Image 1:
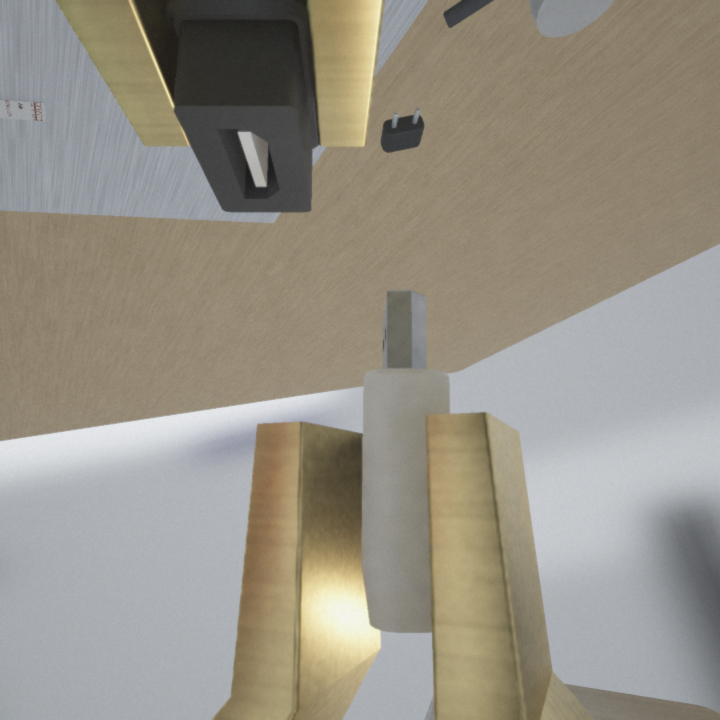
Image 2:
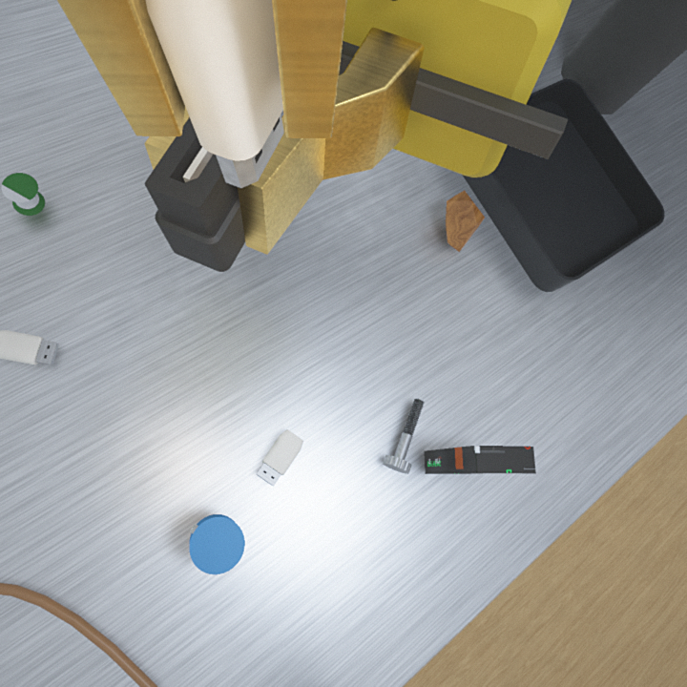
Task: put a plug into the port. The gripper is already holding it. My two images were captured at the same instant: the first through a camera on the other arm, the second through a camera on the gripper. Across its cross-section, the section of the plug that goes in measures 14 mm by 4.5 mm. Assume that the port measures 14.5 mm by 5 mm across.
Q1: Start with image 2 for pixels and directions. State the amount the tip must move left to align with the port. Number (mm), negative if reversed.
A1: +10

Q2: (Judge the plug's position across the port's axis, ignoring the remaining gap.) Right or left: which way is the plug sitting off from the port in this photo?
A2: right

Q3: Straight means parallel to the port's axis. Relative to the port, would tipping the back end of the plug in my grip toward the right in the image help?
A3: Yes

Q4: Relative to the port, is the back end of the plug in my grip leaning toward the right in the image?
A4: No

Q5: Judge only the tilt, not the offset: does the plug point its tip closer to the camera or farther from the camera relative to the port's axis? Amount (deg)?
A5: farther, 1 deg

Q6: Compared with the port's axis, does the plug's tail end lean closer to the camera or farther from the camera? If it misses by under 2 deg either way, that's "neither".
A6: neither

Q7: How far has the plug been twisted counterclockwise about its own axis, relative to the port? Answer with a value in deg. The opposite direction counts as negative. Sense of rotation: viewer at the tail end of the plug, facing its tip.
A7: +1

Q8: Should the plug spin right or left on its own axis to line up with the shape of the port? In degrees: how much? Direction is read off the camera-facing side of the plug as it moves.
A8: left, 1 deg

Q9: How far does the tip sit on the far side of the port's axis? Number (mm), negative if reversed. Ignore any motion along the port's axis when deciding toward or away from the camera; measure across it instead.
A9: -16
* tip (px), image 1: (402, 306)
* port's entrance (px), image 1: (253, 167)
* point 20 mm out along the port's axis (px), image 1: (246, 331)
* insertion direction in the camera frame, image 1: [0.00, -0.98, 0.20]
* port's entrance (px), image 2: (199, 153)
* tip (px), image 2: (258, 152)
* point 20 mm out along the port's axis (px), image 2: (169, 67)
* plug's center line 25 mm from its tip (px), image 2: (223, 7)
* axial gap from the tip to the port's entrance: 15 mm
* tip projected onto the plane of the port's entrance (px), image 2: (269, 209)
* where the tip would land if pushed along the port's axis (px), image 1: (400, 192)

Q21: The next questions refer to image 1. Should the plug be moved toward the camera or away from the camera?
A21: toward the camera

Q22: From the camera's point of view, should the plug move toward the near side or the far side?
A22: Toward the near side.
